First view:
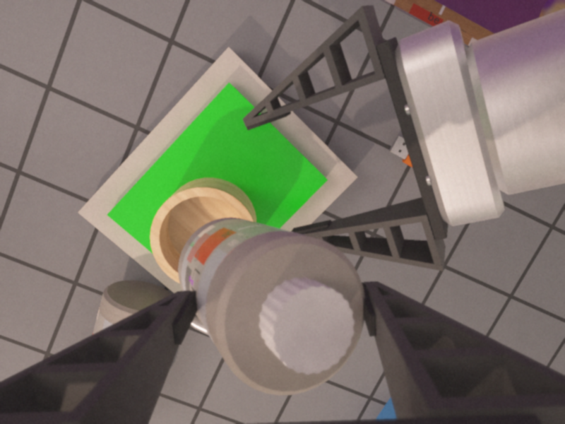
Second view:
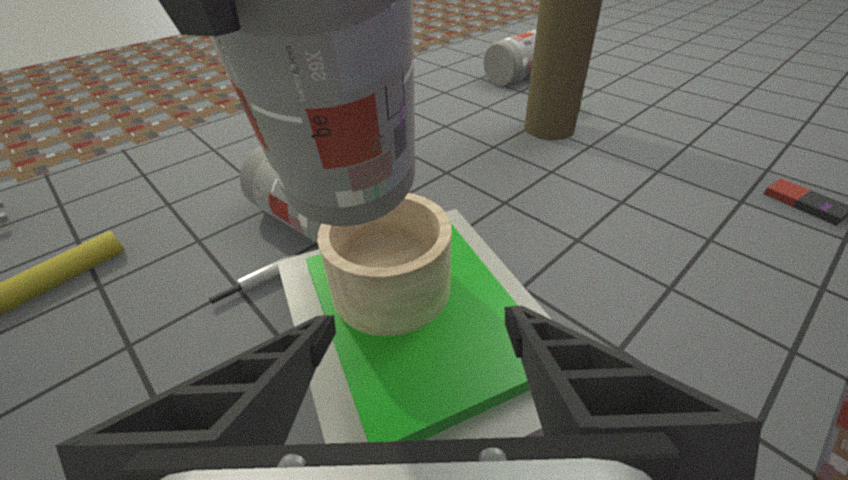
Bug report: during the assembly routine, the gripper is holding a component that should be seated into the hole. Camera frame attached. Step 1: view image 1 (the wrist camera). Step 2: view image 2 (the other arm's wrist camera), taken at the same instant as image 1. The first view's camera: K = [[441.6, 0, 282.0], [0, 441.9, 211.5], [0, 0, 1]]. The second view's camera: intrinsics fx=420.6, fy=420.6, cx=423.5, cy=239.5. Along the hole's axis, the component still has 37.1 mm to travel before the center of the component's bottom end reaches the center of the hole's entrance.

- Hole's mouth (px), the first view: (203, 239)
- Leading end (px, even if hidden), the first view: (228, 267)
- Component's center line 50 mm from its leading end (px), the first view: (260, 290)
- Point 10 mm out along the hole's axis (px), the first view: (201, 244)
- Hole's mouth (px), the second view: (384, 228)
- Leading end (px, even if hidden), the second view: (349, 173)
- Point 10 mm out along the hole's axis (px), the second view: (382, 210)
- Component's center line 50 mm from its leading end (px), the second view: (320, 48)
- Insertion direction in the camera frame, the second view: [0.03, 0.76, 0.65]
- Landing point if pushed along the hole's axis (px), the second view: (361, 249)
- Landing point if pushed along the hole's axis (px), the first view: (232, 244)

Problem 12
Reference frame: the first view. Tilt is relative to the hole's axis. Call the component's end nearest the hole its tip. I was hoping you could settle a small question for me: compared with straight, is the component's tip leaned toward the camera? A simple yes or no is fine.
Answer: No

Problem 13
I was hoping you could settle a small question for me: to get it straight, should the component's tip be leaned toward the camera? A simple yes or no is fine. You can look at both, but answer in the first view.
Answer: Yes

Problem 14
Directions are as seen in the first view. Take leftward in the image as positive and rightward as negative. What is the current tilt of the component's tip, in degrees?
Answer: 13.6°

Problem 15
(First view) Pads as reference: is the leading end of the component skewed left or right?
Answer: Left

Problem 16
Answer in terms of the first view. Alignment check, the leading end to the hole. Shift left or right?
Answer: Left
